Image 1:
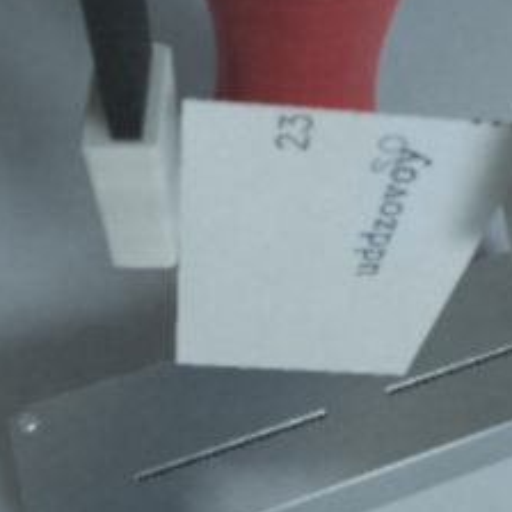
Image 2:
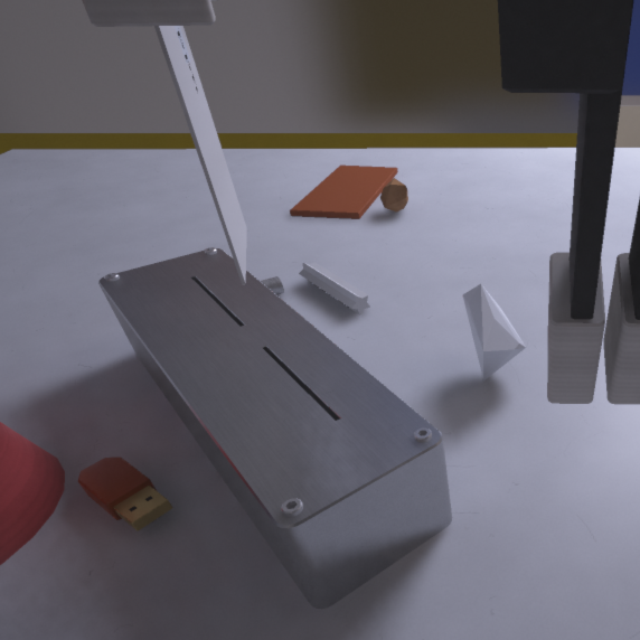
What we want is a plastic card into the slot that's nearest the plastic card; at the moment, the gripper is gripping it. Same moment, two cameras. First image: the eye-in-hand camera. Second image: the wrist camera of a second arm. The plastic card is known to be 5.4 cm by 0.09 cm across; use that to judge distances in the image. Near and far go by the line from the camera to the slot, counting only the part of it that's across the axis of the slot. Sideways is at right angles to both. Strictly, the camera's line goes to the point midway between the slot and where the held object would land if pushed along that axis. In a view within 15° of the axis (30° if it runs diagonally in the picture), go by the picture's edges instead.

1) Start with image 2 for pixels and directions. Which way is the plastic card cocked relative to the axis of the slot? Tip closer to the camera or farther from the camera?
Closer

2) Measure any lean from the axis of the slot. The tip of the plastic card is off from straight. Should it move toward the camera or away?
away

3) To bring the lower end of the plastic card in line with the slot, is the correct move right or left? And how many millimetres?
Right, 3.4 mm

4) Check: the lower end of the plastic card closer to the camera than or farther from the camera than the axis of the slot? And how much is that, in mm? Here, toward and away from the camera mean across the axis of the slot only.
Farther, 14.7 mm

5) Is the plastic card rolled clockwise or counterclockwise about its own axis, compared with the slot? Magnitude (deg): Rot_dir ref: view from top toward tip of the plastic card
Clockwise, 20.7 deg
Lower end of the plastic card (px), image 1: (291, 367)
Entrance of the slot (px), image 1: (233, 446)
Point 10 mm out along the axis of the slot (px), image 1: (232, 432)
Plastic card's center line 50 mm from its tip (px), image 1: (325, 249)
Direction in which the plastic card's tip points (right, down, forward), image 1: [-0.09, 0.54, 0.84]
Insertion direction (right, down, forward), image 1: [0.00, 0.54, 0.84]
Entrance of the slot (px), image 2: (298, 379)
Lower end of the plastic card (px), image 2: (244, 253)
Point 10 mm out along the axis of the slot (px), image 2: (290, 355)
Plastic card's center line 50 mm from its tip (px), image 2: (182, 62)
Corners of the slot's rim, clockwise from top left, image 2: (262, 348), (267, 346), (339, 417), (334, 419)
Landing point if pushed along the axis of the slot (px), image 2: (280, 360)
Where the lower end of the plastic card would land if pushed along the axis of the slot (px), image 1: (285, 430)

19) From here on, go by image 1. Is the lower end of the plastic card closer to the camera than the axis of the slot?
No

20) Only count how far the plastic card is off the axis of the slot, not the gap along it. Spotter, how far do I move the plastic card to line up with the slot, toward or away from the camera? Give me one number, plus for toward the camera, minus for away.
+4.9 mm
